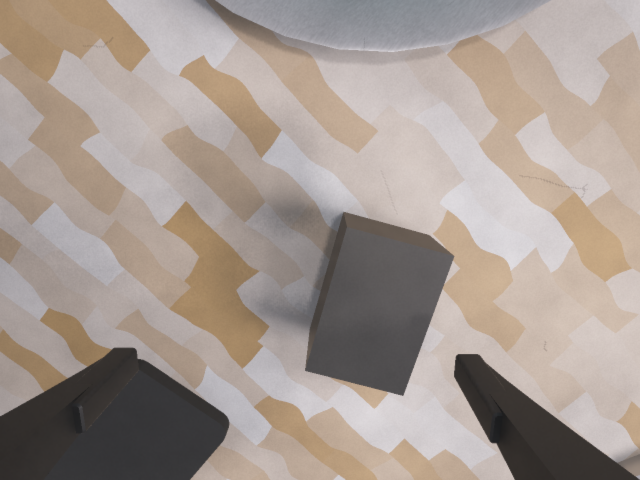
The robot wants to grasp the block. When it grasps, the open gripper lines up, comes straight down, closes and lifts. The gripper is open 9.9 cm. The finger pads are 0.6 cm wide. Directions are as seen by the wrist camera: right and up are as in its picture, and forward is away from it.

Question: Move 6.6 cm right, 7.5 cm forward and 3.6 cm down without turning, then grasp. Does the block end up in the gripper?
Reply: No.

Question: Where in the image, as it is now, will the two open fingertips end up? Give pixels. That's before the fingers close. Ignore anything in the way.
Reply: (336, 383) and (531, 387)

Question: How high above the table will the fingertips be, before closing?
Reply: 1.7 cm

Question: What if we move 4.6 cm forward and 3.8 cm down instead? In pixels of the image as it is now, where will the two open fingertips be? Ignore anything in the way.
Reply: (188, 412) and (416, 418)

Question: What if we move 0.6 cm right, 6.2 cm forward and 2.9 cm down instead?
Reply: (213, 378) and (421, 382)
